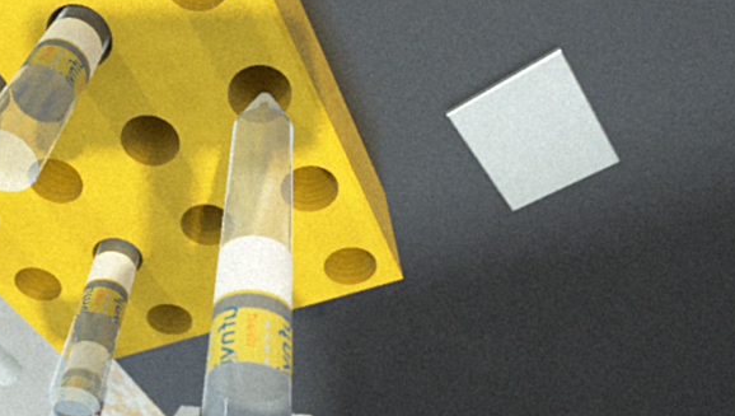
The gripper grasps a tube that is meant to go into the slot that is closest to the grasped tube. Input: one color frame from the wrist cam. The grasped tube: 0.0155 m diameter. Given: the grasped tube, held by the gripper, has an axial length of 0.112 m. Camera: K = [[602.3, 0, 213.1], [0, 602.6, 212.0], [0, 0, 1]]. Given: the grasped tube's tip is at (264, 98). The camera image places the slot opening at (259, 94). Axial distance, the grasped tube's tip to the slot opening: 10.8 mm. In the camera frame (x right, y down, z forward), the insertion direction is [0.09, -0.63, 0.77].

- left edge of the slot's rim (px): (227, 93)
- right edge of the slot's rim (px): (292, 96)
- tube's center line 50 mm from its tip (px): (256, 237)
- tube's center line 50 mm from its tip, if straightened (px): (259, 213)
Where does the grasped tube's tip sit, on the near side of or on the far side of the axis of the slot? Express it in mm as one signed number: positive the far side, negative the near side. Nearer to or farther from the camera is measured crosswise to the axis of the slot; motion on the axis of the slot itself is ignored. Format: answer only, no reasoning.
-5
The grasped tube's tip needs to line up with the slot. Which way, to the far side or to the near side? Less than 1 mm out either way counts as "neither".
far side
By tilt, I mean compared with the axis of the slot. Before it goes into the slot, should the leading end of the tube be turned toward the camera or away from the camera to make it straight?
away
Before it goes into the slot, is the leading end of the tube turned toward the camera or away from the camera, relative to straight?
toward
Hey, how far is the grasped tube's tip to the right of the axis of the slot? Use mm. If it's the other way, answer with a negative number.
2
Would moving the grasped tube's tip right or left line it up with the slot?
left
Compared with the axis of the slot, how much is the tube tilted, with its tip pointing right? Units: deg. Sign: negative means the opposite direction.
0
